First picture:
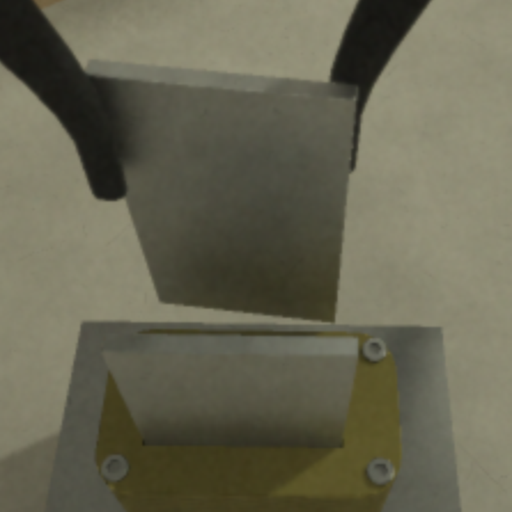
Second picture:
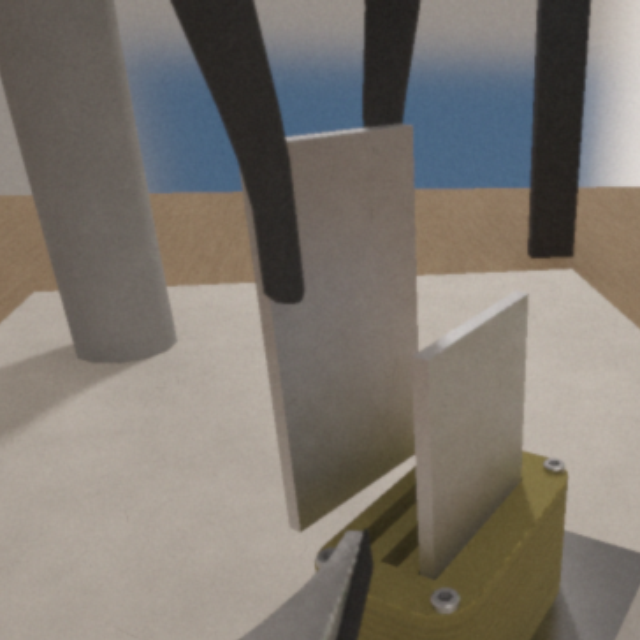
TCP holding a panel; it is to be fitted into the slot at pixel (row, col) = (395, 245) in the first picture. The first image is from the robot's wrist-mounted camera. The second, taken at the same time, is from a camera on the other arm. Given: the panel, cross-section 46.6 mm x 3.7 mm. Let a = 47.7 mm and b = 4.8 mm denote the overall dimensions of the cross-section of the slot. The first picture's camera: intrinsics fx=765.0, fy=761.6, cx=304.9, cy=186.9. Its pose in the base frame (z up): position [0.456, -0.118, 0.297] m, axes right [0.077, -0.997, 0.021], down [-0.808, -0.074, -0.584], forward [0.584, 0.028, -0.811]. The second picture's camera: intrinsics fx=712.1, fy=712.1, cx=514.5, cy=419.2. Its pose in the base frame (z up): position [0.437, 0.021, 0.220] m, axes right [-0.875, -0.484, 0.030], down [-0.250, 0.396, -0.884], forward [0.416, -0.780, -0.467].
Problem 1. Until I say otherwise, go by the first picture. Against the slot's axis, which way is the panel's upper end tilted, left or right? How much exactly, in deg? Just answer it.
left, 1 deg

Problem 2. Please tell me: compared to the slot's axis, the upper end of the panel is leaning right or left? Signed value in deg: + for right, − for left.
-1

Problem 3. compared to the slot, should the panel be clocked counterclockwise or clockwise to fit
counterclockwise

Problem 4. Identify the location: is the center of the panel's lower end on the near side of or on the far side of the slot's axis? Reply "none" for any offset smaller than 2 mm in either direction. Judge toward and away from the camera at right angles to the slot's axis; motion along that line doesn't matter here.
far side

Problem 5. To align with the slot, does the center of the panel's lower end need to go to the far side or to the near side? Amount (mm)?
near side, 24.0 mm

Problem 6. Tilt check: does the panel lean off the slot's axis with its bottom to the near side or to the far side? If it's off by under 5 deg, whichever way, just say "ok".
ok

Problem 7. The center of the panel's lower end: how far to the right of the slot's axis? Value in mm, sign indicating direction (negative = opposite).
2.8

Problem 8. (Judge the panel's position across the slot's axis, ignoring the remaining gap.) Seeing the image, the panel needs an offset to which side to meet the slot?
The left

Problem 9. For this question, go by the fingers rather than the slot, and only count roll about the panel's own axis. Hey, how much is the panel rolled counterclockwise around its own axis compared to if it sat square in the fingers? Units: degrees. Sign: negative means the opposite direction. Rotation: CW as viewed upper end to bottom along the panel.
-15
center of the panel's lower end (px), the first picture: (247, 306)
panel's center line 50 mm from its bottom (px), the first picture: (235, 202)
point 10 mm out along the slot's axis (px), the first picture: (243, 380)
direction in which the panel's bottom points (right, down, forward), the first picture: [-0.01, 0.57, 0.82]
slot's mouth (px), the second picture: (441, 510)
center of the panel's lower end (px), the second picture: (361, 486)
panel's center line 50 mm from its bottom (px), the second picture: (347, 307)
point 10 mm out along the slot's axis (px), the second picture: (440, 477)
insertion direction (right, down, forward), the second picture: [-0.03, 0.88, 0.47]
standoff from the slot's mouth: 0.4 mm
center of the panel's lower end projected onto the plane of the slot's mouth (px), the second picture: (361, 487)
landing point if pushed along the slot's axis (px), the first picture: (247, 307)

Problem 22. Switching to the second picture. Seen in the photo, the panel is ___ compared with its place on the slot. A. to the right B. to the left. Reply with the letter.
B

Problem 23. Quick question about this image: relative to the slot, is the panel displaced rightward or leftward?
It's displaced leftward.
